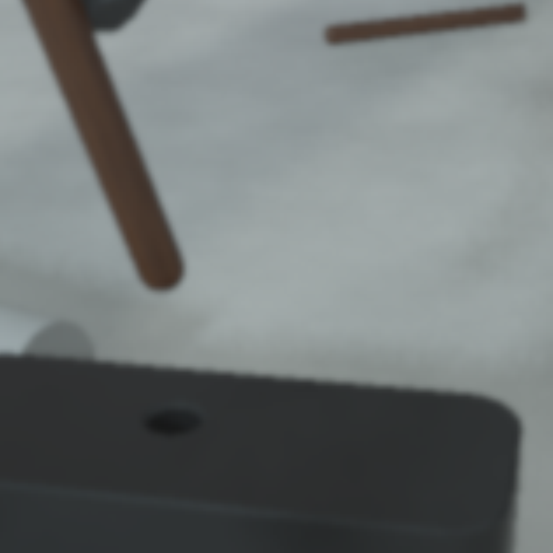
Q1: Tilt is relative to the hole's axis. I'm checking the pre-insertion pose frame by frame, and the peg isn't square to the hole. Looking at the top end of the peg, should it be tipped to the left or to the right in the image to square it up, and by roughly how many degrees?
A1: To the right, about 15°

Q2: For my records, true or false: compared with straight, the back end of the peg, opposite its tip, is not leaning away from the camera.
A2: True

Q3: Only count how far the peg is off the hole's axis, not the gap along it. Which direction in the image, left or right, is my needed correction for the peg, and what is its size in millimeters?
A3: Left, 0.9 mm
